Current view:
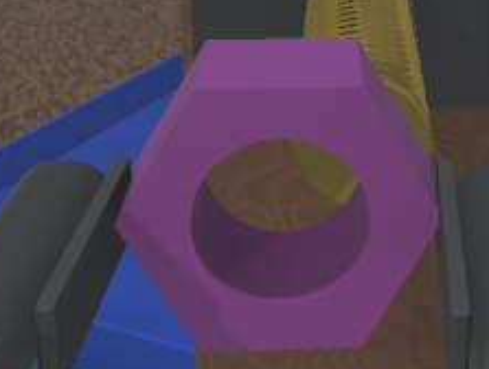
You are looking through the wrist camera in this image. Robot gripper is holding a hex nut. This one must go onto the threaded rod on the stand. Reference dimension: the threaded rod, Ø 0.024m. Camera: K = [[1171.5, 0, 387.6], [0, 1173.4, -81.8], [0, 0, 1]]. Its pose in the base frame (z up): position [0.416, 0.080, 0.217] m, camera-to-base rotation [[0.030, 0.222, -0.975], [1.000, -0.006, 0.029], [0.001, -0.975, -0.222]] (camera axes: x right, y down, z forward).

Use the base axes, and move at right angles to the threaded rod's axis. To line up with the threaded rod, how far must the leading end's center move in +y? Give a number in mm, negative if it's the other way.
12.1

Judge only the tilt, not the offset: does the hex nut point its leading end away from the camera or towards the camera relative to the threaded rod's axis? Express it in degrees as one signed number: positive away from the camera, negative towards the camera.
0

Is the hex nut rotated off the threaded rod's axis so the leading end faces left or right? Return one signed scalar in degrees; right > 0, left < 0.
-2

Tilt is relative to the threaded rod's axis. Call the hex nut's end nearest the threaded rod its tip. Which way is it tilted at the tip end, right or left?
left

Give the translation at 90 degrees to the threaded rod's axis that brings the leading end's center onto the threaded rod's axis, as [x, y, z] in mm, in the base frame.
[0.0, 12.1, -3.4]

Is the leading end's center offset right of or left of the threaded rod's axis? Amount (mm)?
left, 12.3 mm

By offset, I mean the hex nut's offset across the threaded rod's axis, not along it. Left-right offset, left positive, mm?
12.3 mm

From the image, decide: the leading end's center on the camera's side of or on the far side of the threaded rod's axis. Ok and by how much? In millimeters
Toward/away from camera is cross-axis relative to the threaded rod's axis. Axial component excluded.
camera's side, 2.6 mm

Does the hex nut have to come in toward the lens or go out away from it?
out

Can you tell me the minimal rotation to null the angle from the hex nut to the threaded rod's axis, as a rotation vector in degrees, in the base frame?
[0, 0, -2]
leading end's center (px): [283, 158]
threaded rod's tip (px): [362, 144]
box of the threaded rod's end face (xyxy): [296, 82, 427, 205]
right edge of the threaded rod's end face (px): [428, 147]
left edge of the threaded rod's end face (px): [295, 141]
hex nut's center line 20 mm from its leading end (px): [280, 221]
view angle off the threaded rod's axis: 24 degrees
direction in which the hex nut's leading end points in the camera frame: [-0.07, -0.22, 0.97]
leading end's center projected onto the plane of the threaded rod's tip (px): [287, 125]
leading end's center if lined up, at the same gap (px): [362, 178]
